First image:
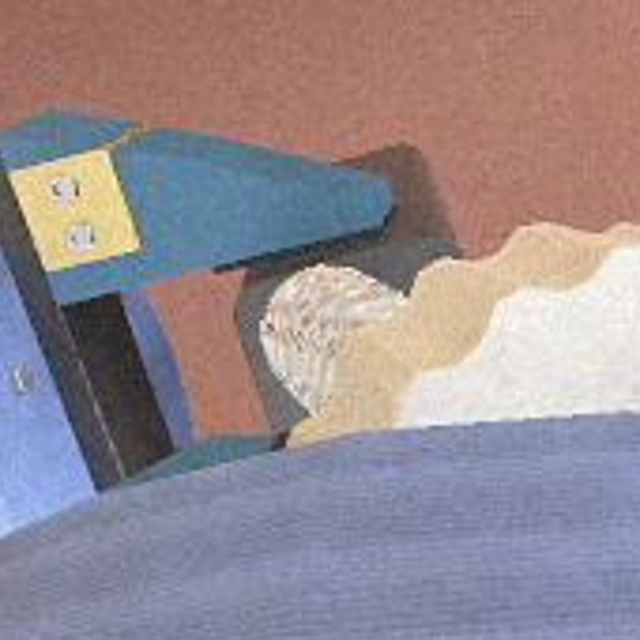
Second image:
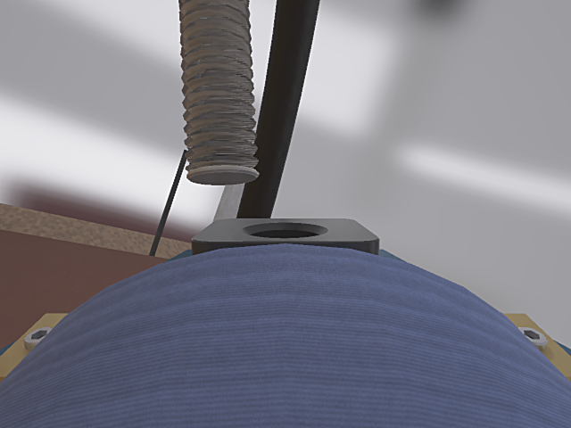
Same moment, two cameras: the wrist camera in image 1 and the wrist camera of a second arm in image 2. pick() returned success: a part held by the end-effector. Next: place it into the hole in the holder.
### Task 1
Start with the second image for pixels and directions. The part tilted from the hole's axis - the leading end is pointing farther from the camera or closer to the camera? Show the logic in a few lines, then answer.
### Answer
If it were straight, the part would be seen about 88° from end-on
It's seen about 101° from end-on
Its tail end leans 101 - 88 = 13° farther from the camera, so its leading end points closer to the camera
So: closer
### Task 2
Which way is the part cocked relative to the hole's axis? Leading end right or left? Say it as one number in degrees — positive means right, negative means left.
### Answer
2
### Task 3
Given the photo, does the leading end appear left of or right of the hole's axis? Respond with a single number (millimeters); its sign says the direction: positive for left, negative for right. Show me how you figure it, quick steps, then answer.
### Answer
Leading end at [223, 179], hole at [284, 229]
Gap along the axis ≈ 14.1 mm
Pushed straight in, it lands at [224, 230]
Its miss has a component of 60.1 px left
Scale that way ≈ 3.59 px/mm
Offset = 60.1 / 3.59 = 16.7 mm
So: 16.7
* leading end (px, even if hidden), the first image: [326, 329]
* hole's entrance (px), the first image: [366, 398]
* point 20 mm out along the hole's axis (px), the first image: [369, 440]
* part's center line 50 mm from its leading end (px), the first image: [405, 390]
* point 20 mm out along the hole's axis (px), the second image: [284, 157]
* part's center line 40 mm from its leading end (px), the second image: [216, 39]
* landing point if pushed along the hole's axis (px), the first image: [327, 305]
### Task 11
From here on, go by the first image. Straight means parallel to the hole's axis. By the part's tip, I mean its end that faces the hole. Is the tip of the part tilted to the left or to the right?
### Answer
The tip is tilted to the left.
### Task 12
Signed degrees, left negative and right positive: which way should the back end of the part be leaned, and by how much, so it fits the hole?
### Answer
-11°
